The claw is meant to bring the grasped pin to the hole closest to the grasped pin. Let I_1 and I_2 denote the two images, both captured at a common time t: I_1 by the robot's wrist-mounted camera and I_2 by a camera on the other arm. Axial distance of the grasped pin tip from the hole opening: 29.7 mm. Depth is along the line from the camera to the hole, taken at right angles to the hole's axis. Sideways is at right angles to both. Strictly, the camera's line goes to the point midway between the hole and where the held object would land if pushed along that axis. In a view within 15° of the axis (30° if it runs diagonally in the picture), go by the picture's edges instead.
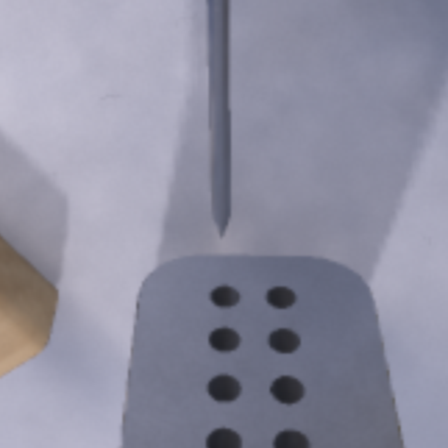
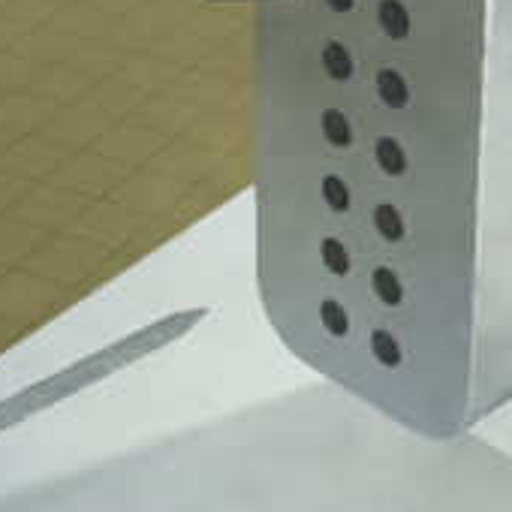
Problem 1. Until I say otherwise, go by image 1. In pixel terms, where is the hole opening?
(224, 388)

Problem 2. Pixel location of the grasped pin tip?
(221, 236)

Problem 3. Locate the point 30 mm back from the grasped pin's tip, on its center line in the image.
(218, 45)

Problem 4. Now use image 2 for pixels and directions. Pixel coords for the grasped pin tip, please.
(206, 309)

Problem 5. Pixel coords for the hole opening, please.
(388, 222)

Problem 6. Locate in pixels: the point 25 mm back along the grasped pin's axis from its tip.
(24, 404)

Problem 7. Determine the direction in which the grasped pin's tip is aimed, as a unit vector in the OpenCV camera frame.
[0.66, -0.26, 0.70]

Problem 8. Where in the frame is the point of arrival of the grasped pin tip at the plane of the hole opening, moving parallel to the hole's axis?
(388, 211)

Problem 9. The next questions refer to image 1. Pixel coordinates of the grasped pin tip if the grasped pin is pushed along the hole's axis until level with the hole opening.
(224, 397)

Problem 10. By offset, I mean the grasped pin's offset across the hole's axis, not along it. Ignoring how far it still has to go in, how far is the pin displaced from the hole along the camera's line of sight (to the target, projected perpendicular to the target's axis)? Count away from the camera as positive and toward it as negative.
-1.6 mm

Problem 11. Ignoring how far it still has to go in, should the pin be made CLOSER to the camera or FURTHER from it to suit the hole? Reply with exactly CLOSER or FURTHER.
FURTHER

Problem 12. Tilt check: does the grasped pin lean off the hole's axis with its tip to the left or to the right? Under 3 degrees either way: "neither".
neither

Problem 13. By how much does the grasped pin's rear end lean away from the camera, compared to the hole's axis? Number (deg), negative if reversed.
-0.8

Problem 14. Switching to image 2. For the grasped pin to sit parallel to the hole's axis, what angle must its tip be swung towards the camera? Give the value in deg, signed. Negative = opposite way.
0.5
